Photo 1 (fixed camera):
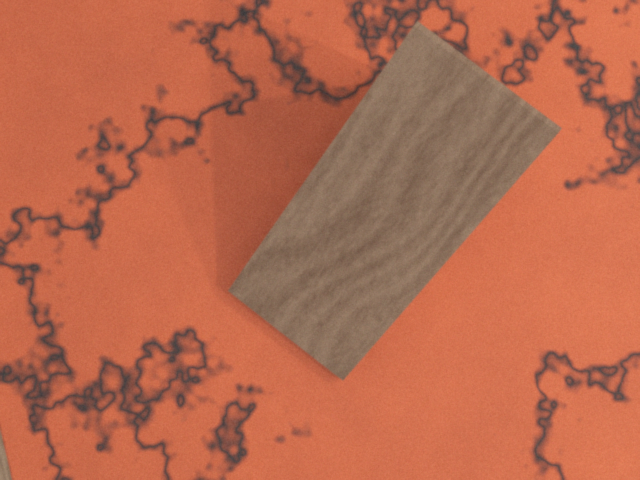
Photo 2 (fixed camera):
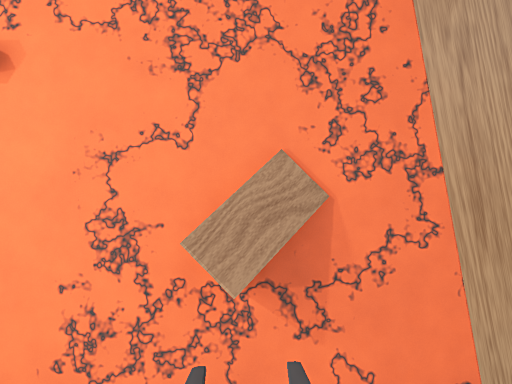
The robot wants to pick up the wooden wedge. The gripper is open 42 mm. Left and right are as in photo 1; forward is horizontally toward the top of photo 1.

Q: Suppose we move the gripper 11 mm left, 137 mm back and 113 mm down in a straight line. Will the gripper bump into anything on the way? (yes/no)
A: no
